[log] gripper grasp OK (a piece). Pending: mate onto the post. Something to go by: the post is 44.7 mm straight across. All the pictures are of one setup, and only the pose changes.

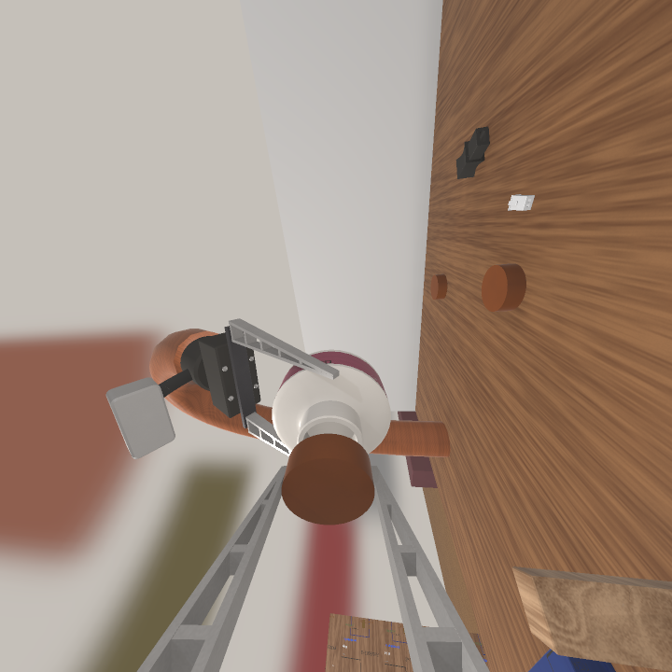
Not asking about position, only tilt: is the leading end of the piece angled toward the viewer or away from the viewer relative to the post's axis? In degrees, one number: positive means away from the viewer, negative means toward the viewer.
0

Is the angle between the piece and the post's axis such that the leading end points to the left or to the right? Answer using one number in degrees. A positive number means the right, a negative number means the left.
0
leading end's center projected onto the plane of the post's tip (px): [330, 444]
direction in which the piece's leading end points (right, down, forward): [0.01, -0.33, 0.95]

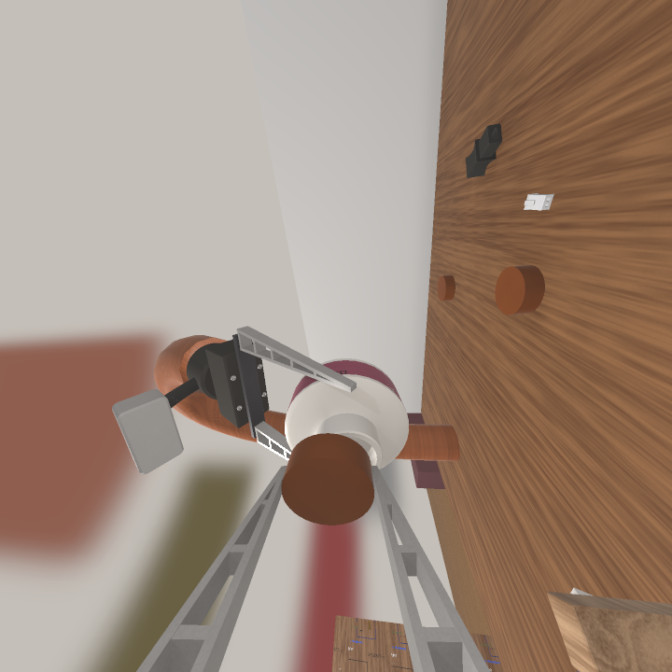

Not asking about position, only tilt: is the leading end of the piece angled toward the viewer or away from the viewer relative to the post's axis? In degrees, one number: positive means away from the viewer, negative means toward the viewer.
0

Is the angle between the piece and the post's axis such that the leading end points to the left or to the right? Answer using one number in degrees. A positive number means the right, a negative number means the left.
+2
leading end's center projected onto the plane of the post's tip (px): [330, 455]
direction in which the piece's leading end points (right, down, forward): [0.05, -0.32, 0.95]

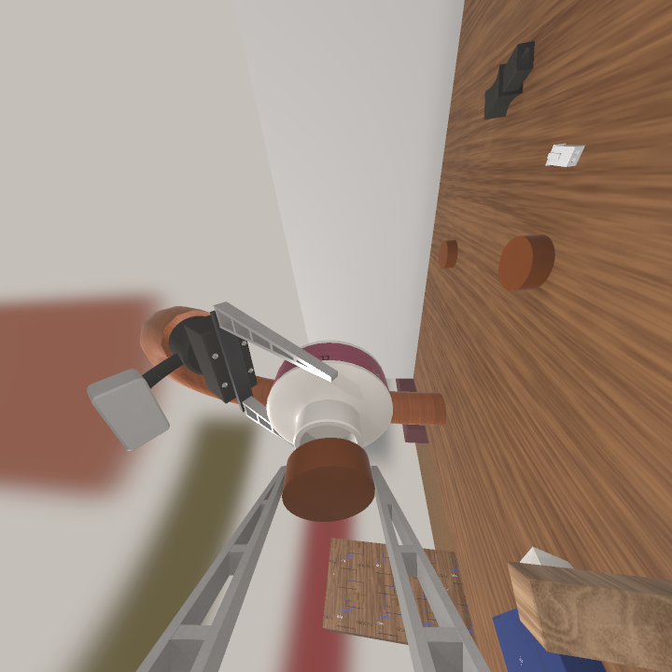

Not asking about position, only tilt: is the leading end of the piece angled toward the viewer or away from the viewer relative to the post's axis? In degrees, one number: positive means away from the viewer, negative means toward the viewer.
+3

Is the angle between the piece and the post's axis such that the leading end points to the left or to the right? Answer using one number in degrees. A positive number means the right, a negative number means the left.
-4
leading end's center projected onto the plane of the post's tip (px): [328, 448]
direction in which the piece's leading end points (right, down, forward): [-0.06, -0.43, 0.90]

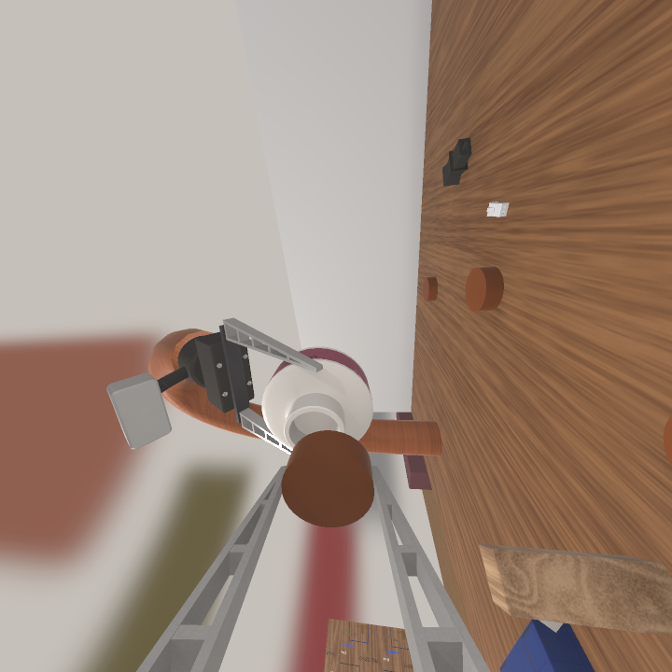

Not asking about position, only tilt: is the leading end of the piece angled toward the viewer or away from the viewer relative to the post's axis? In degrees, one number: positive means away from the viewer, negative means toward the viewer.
+5

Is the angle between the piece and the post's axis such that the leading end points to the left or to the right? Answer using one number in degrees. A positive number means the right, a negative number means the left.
+4
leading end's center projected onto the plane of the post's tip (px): [331, 432]
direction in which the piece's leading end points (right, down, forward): [0.07, -0.23, 0.97]

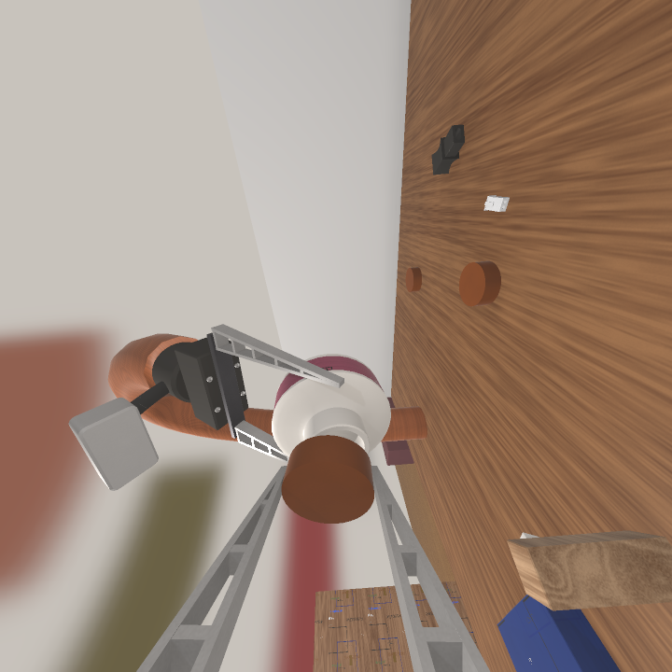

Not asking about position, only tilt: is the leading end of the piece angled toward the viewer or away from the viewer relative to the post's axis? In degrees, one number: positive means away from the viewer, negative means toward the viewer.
+1

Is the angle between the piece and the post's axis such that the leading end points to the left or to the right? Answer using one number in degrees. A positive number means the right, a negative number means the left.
+10
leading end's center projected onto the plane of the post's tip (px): [327, 447]
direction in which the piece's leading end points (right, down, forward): [0.05, -0.37, 0.93]

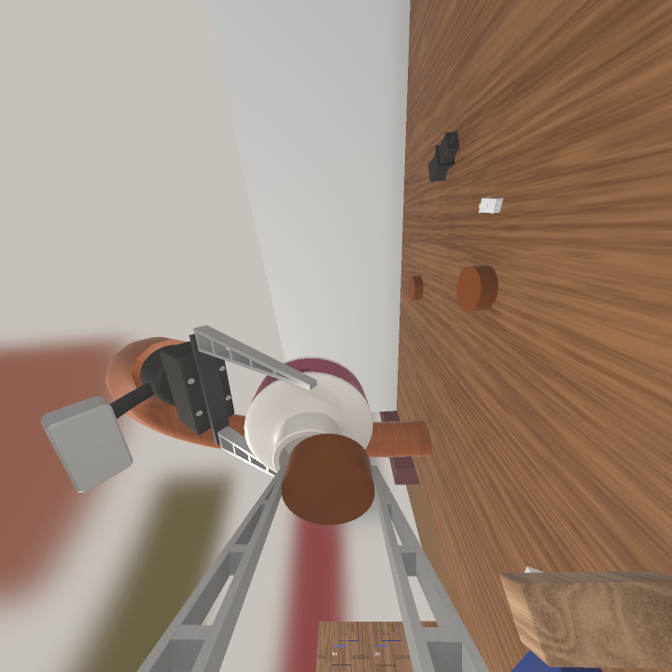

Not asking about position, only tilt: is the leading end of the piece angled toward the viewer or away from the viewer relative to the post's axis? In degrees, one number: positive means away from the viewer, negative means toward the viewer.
-1

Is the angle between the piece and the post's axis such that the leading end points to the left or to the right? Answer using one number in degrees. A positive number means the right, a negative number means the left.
+5
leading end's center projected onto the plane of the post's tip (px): [328, 458]
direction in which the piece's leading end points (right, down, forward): [0.01, -0.33, 0.95]

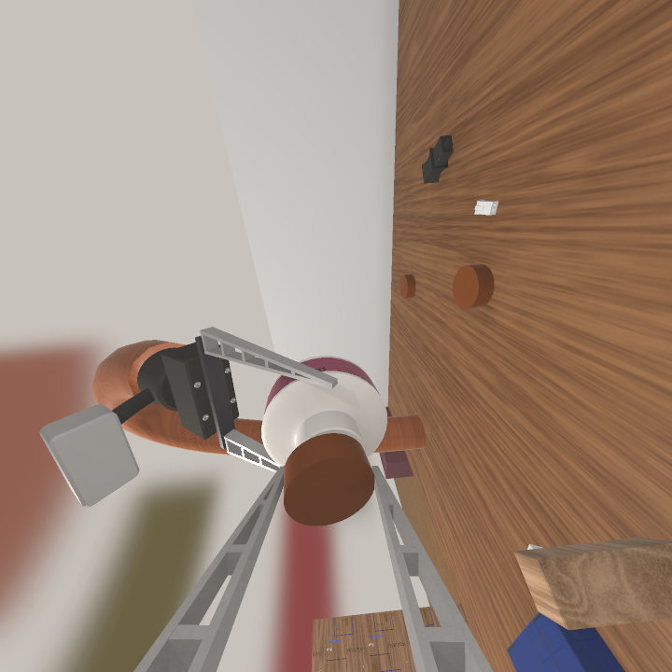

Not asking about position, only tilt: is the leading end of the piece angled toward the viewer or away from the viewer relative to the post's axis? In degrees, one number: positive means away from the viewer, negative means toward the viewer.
-1

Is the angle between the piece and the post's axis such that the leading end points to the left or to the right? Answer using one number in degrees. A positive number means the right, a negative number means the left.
-4
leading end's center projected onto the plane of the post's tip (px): [325, 458]
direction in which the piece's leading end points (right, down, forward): [-0.22, -0.33, 0.92]

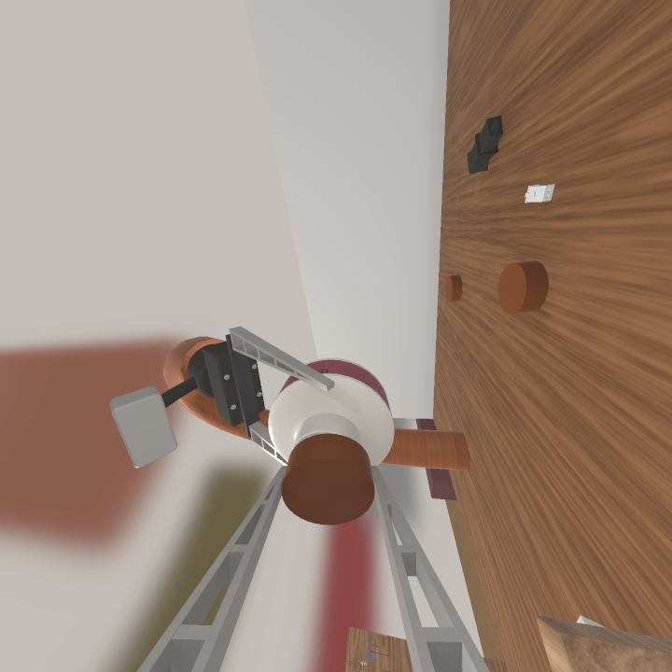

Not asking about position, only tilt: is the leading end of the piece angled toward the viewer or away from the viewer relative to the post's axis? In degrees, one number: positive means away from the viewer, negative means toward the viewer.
-1

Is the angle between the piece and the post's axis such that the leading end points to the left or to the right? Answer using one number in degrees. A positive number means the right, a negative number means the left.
-4
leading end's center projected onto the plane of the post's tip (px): [330, 459]
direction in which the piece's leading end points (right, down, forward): [0.01, -0.33, 0.95]
